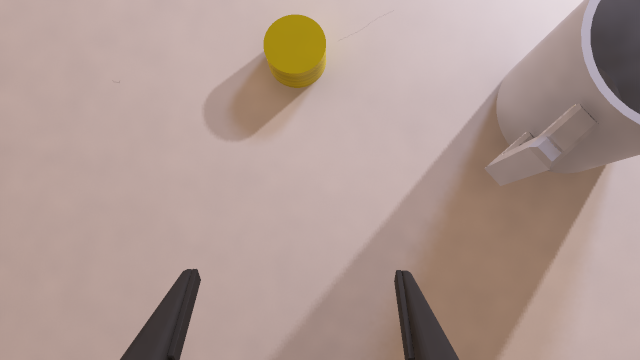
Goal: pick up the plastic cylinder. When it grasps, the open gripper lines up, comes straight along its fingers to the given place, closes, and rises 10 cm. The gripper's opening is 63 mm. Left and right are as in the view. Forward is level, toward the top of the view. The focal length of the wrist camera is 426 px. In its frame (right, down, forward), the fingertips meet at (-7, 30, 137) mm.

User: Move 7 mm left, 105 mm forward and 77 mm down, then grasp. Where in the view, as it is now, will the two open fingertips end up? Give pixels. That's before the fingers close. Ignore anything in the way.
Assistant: (237, 65) and (354, 65)

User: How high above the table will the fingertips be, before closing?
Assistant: 19 mm

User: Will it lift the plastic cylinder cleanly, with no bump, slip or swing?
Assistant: No.

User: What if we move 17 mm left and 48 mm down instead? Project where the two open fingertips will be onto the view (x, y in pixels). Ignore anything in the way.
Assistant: (193, 266) and (337, 266)

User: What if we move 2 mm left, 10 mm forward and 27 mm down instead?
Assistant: (216, 243) and (378, 244)

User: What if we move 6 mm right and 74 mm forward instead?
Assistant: (225, 57) and (406, 57)

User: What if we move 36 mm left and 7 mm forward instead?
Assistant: (90, 251) and (282, 252)

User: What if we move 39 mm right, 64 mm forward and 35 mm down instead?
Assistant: (322, 115) and (471, 115)

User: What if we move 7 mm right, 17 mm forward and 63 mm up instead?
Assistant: (139, 199) and (488, 201)

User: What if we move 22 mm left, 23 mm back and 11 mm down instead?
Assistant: (141, 338) and (325, 340)

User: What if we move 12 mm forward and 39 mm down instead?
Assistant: (228, 239) and (379, 239)
